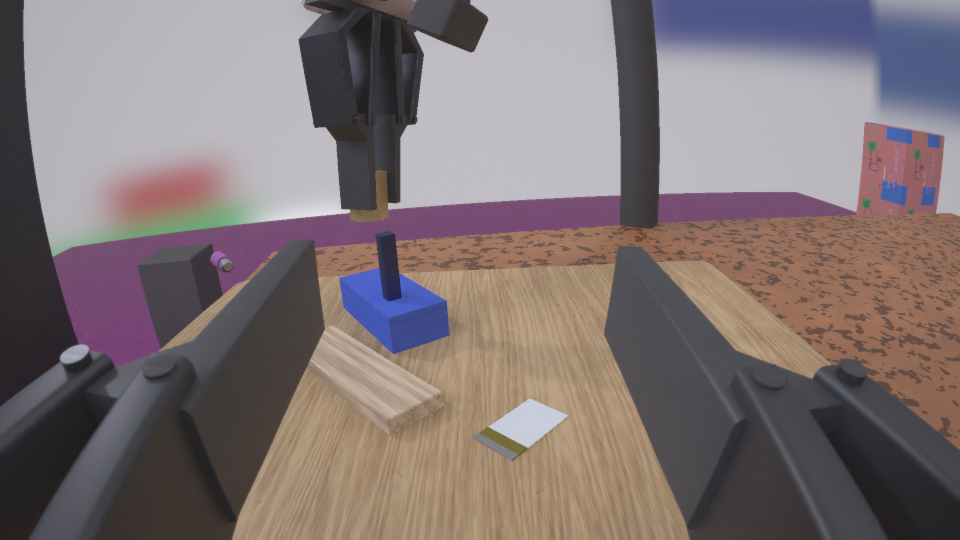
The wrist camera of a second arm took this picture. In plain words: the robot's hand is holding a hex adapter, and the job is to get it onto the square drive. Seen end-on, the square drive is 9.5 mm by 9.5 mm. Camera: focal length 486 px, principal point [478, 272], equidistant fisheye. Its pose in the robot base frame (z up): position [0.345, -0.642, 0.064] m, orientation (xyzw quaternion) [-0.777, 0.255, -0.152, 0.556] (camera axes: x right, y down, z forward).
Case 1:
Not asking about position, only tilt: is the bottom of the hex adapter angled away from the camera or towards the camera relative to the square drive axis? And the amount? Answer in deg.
Towards, 2°
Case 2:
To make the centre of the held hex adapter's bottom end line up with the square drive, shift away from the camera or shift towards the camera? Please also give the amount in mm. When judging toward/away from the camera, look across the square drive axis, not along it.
Hard to tell from this view: somewhere between 1.0 mm away and 12.0 mm away. I'd look again from closer, or from another side.
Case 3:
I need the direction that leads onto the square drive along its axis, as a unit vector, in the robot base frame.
[0.00, 0.00, -1.00]
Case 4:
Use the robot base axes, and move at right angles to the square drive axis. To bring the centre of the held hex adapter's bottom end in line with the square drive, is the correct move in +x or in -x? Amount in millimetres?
+x, 9.5 mm
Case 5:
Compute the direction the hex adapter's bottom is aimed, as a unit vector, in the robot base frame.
[-0.07, -0.02, -1.00]
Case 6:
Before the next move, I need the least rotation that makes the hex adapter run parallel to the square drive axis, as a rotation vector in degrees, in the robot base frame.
[1, -4, 0]
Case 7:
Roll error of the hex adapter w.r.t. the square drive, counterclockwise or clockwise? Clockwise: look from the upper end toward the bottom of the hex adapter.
Counterclockwise
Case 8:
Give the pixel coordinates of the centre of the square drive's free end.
[385, 233]
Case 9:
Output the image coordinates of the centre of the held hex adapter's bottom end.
[369, 218]
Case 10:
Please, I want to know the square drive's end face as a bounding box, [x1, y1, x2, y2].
[375, 230, 395, 236]
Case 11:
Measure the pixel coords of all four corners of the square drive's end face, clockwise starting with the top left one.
[375, 233], [389, 230], [395, 233], [381, 236]
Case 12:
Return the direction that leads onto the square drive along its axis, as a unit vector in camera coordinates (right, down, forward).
[0.05, 0.94, 0.34]
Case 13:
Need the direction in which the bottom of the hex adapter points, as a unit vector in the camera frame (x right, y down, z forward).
[0.00, 0.96, 0.29]
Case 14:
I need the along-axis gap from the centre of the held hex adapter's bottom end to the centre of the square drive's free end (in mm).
11.2 mm
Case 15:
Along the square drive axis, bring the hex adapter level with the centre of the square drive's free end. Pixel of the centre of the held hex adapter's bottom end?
[371, 237]
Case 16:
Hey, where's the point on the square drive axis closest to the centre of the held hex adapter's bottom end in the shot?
[383, 215]
